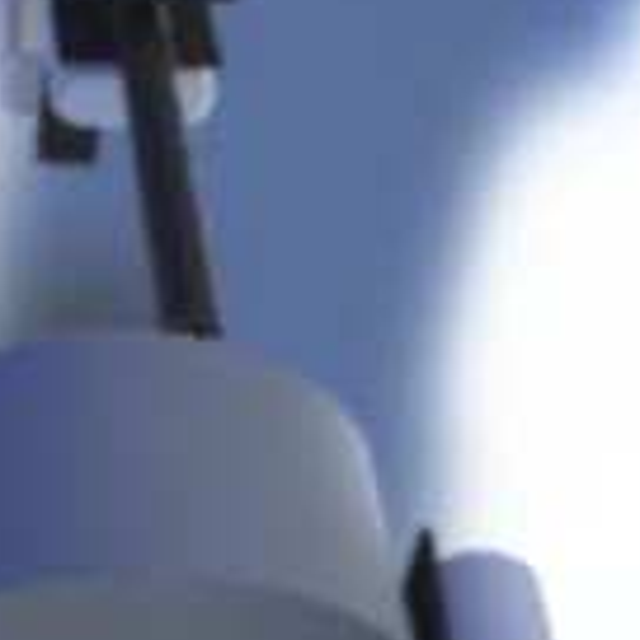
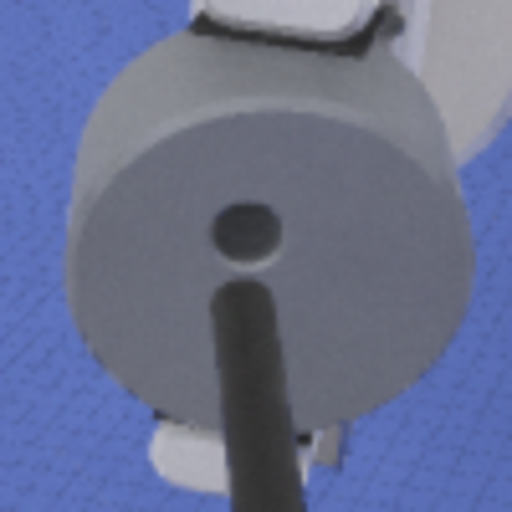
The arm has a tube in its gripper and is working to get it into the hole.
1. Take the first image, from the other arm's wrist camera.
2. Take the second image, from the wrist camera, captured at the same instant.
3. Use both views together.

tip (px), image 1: (192, 333)
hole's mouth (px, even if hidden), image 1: (157, 513)
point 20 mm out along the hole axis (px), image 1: (137, 350)
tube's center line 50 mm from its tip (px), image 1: (138, 19)
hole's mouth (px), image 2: (247, 236)
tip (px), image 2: (242, 304)
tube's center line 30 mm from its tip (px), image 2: (267, 499)
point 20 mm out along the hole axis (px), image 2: (251, 333)
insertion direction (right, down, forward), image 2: [0.02, -0.57, 0.82]
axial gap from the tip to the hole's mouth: 24.0 mm
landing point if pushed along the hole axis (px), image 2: (238, 189)
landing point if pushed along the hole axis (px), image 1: (221, 524)

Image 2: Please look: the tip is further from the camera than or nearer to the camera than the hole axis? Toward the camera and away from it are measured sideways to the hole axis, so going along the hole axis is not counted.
nearer

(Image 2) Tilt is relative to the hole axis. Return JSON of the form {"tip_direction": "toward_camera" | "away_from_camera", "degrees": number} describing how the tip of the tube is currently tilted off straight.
{"tip_direction": "toward_camera", "degrees": 2}

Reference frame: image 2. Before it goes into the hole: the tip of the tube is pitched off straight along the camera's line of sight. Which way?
Toward the lens

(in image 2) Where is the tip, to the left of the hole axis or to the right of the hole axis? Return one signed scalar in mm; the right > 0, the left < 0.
-0.9

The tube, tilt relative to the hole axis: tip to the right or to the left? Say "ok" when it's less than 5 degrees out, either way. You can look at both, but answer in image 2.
ok

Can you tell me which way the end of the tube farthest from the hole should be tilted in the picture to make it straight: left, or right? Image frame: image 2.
Left

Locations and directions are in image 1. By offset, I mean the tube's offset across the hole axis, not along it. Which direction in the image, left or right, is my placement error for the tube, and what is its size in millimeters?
Right, 6.0 mm

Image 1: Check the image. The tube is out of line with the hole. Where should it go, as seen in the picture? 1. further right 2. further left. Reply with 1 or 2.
2

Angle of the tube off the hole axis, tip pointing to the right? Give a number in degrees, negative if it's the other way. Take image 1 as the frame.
+1
